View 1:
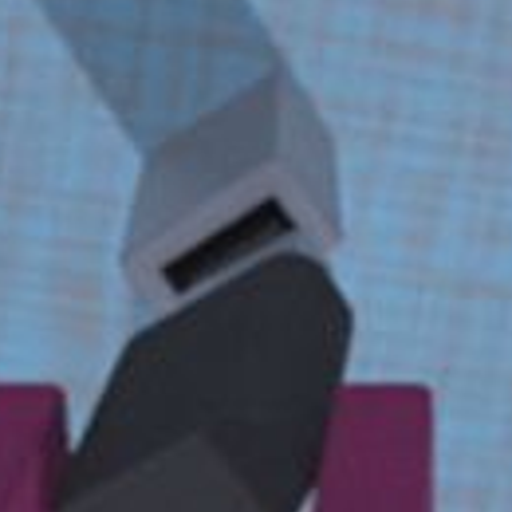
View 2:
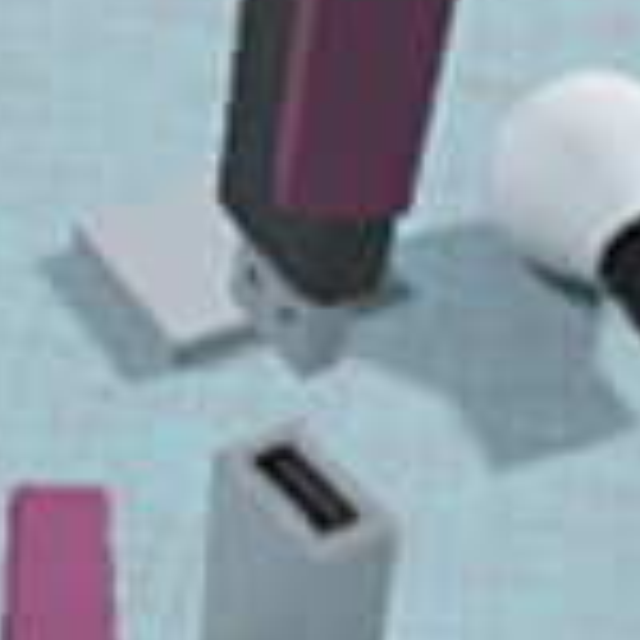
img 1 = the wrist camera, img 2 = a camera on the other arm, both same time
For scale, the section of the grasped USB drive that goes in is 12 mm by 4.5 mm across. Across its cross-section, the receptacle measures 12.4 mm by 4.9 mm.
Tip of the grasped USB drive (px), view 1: (257, 282)
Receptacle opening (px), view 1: (231, 252)
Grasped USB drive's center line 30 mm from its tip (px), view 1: (201, 446)
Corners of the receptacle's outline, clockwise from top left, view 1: (156, 268), (273, 192), (305, 236), (189, 312)
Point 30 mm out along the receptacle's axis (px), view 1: (220, 376)
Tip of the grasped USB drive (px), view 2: (284, 331)
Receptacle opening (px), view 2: (304, 488)
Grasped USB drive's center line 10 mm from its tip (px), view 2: (296, 253)
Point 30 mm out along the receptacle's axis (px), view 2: (330, 242)
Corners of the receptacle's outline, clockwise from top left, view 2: (246, 458), (287, 440), (364, 518), (322, 538)
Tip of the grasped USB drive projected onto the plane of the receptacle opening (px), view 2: (271, 468)
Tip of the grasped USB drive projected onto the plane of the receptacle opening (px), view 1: (259, 218)

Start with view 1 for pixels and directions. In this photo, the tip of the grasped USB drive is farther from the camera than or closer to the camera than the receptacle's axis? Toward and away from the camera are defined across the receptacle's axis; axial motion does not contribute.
Closer

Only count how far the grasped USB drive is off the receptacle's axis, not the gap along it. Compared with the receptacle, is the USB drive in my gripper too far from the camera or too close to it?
It's too close to the camera.

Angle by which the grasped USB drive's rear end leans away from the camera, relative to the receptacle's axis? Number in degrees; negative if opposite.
2.8

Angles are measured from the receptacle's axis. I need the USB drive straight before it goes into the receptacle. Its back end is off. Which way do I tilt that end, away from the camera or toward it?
Toward the camera.

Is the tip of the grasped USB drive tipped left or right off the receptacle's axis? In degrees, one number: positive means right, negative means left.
5.9

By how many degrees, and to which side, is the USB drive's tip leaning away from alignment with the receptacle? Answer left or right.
5.9 degrees, right

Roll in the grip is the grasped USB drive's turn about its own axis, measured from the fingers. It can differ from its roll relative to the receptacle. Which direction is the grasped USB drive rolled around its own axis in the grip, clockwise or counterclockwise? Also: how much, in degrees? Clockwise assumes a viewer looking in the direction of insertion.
Counterclockwise, 31.0°

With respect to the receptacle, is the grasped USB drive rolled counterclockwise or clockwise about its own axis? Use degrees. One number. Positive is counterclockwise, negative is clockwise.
-1.5
